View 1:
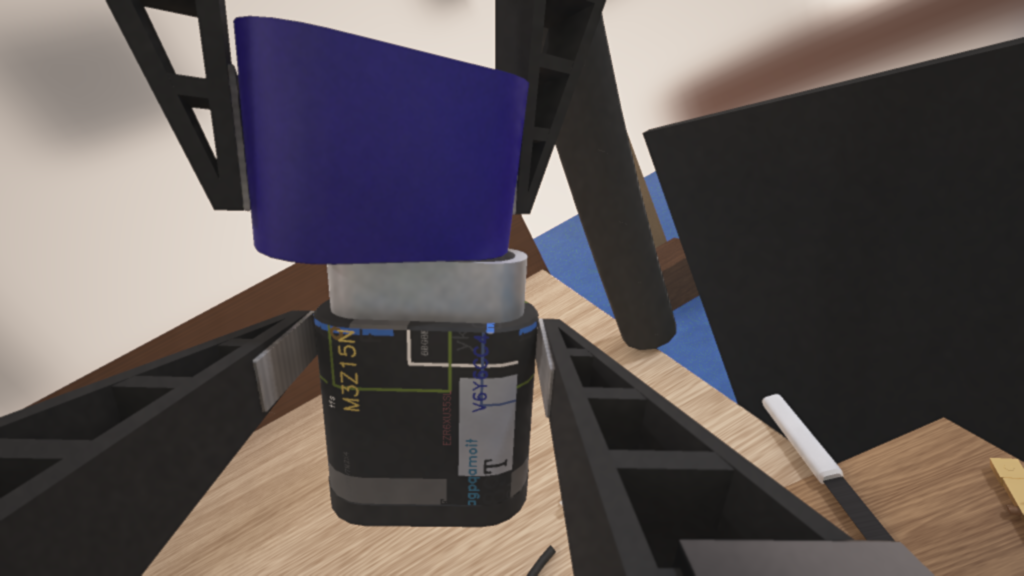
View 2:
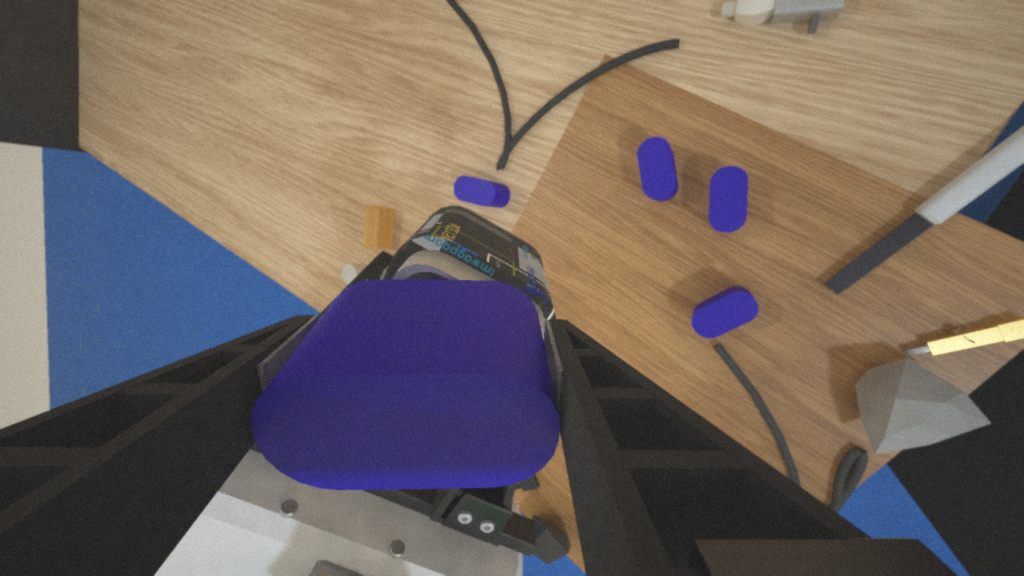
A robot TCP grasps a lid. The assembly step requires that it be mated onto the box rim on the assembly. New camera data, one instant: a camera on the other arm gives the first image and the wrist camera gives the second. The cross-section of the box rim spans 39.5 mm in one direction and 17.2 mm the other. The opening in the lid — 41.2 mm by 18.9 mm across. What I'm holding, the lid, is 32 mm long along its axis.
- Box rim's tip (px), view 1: (429, 251)
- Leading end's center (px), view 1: (395, 245)
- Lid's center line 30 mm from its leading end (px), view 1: (400, 71)
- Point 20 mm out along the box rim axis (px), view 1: (428, 147)
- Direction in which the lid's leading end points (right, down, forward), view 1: [-0.12, 0.94, 0.33]
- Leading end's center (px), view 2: (436, 326)
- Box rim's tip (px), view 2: (468, 324)
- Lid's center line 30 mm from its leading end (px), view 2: (412, 428)
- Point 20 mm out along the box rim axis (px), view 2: (457, 373)
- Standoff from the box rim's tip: 1.7 mm
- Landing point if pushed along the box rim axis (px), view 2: (438, 323)
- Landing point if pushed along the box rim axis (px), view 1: (395, 253)
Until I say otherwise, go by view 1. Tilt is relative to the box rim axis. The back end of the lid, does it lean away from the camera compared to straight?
No
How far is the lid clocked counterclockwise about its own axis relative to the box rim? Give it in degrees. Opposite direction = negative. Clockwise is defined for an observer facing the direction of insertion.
28
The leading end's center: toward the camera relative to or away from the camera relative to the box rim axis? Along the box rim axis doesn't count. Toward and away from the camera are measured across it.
Toward
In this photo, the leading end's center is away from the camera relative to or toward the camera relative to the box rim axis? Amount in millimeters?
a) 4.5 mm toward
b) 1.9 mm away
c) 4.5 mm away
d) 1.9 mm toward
d
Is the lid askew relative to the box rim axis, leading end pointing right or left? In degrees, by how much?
Left, 4°
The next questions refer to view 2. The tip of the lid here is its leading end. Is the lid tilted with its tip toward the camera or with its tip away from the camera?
It's tilted 4° with its tip toward the camera.
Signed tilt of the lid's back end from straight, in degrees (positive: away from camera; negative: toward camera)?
+4°
